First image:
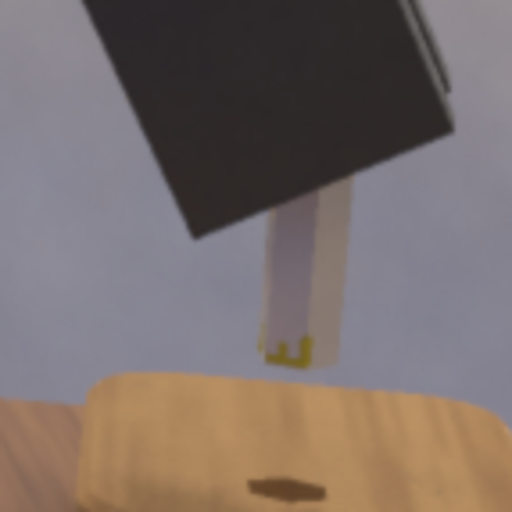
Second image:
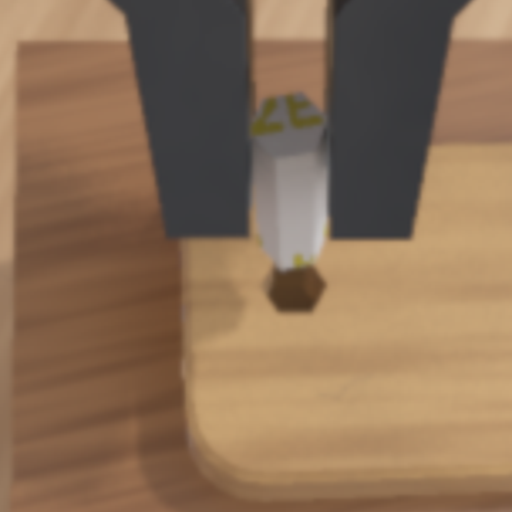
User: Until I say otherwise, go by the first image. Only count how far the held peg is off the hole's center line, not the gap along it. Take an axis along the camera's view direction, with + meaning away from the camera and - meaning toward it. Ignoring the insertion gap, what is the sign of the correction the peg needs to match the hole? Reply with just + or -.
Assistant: +
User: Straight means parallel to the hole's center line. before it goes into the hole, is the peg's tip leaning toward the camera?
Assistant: no
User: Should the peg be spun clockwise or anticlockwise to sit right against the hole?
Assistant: clockwise
